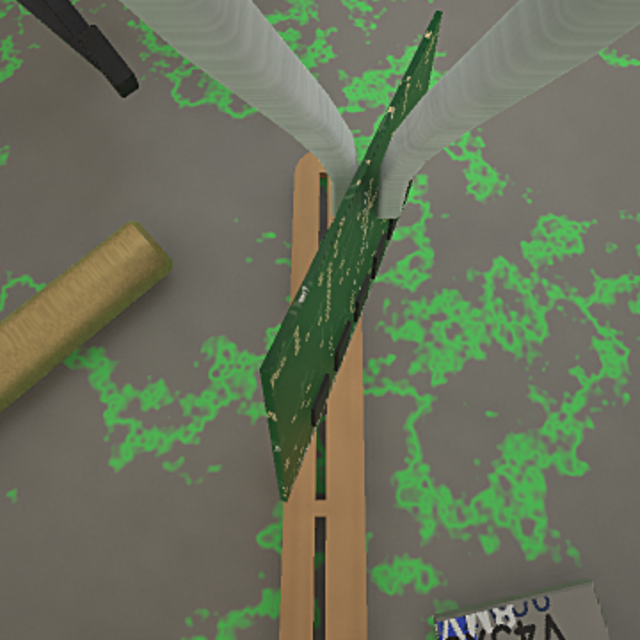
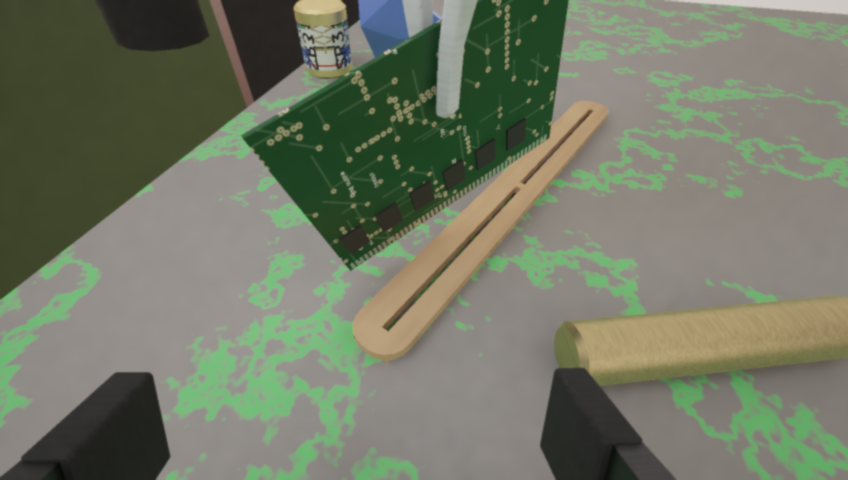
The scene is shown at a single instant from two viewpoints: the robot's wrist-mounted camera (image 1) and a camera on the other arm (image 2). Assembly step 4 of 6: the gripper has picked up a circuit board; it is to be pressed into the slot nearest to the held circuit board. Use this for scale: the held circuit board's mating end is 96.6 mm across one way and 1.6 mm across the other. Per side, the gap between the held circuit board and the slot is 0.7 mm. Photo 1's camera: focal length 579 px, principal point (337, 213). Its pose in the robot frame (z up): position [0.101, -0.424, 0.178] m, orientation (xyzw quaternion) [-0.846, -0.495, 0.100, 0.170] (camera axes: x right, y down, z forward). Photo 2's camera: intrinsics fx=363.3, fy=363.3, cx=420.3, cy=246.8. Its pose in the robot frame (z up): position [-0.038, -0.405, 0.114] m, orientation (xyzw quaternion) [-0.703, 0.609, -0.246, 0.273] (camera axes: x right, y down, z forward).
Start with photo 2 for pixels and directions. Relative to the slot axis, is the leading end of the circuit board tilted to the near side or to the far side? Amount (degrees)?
14 degrees to the far side
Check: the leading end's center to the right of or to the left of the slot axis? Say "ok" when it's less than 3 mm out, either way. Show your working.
Leading end at (453, 200), slot at (463, 245)
Gap along the axis ≈ 15.9 mm
Pushed straight in, it lands at (450, 229)
Its miss has a component of 15.1 px left
Scale that way ≈ 2.41 px/mm
Offset = 15.1 / 2.41 = 6.3 mm
Answer: left
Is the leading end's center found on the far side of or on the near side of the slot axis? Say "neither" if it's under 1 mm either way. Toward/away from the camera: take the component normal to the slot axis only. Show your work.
Photo 2: leading end at (453, 200), slot at (463, 245)
Photo 1: leading end at (355, 321), slot at (322, 318)
Let g be the gap along the axis, d the offset away from photo 2's camera, and s the offset to the right in photo 2
s ≈ -6.3 mm
In photo 2 it looks 16.9 mm out along the axis: 0.69 g + 0.72 d + 0.02 s = 16.9
In photo 1 it looks -1.8 mm out along the axis: 0.22 g - 0.91 d - 0.36 s = -1.8
Solving: g = 16.0 mm, d = 8.3 mm
Answer: far side
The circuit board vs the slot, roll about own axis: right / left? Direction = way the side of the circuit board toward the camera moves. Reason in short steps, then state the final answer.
Across its leading end, its midline runs from (355, 266) to (543, 140)
Matched to the slot, that would run from (382, 293) to (511, 125)
So it's rolled about 21° left
Answer: left
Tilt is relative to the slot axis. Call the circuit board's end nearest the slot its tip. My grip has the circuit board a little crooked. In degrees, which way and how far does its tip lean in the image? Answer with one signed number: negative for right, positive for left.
-10°
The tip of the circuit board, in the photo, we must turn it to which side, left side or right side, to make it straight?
left
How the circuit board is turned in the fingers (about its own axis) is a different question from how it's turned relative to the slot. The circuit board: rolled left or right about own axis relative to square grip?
left
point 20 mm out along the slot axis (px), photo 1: (320, 302)
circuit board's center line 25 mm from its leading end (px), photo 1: (361, 268)
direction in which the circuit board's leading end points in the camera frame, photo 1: [-0.03, 0.64, 0.77]
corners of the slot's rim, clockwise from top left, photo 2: (514, 187), (520, 189), (390, 329), (384, 324)
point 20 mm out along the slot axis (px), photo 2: (469, 208)
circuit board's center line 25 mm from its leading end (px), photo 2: (444, 155)
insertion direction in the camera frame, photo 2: [-0.01, 0.68, 0.73]
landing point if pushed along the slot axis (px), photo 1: (354, 332)
